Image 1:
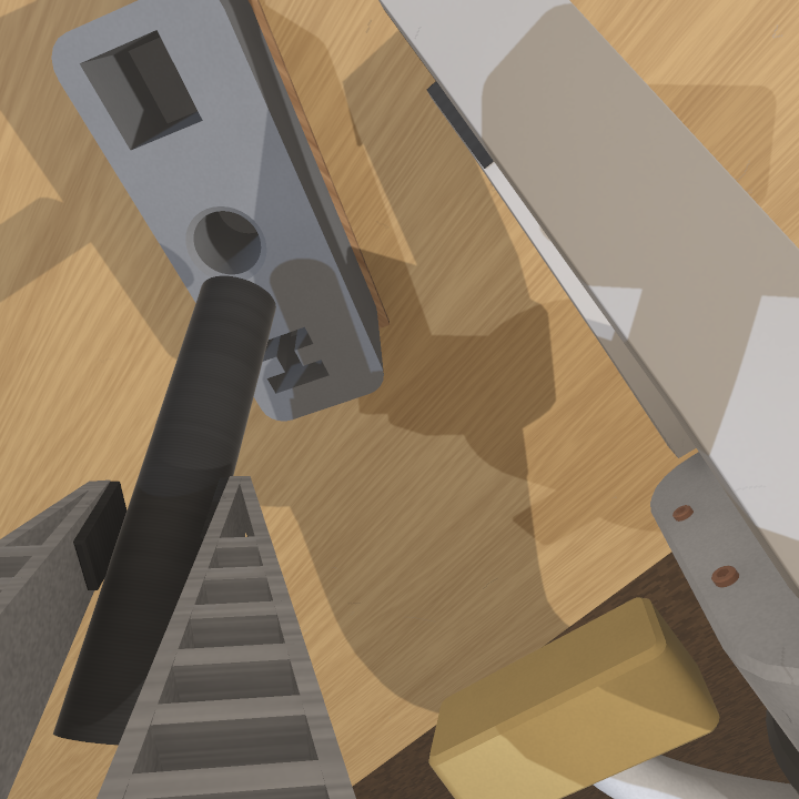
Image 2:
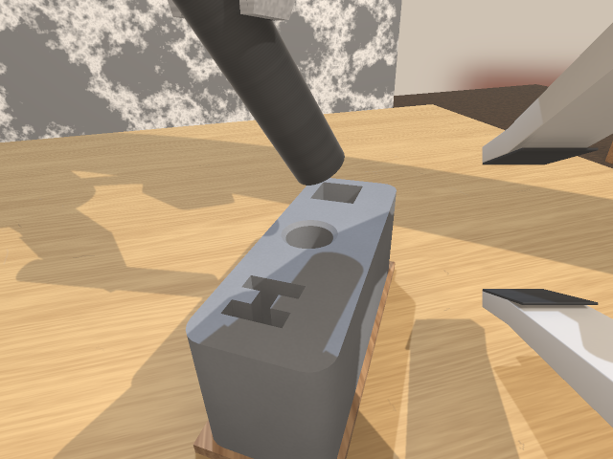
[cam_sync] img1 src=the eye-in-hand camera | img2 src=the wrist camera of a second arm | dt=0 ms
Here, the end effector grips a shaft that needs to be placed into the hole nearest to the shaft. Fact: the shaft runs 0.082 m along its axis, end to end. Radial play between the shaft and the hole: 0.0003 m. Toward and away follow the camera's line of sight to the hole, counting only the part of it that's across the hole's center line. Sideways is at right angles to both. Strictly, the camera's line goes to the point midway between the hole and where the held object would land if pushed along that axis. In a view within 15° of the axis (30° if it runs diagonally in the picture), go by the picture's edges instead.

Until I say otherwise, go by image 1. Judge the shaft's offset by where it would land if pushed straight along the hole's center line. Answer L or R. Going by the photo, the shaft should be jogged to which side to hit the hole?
L
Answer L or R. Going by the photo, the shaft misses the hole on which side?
R
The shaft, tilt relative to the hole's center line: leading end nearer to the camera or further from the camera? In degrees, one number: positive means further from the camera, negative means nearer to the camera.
-31
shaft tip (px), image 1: (238, 299)
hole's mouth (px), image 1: (226, 245)
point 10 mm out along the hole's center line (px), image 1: (219, 260)
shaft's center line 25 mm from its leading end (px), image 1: (208, 402)
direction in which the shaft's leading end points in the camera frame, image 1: [0.11, -0.89, 0.45]
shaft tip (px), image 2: (319, 165)
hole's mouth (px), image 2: (309, 233)
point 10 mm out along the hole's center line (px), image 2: (308, 207)
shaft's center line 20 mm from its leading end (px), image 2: (286, 111)
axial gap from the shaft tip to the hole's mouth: 26.9 mm
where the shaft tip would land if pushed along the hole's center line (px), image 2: (320, 242)
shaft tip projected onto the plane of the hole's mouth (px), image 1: (254, 254)
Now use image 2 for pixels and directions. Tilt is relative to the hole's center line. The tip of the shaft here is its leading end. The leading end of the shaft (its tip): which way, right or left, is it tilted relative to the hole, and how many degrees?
Right, 26°
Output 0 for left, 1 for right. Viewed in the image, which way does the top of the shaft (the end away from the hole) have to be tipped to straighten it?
1
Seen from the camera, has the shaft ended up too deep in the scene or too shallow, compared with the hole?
Too shallow
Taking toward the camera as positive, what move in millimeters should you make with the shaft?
-5.9 mm
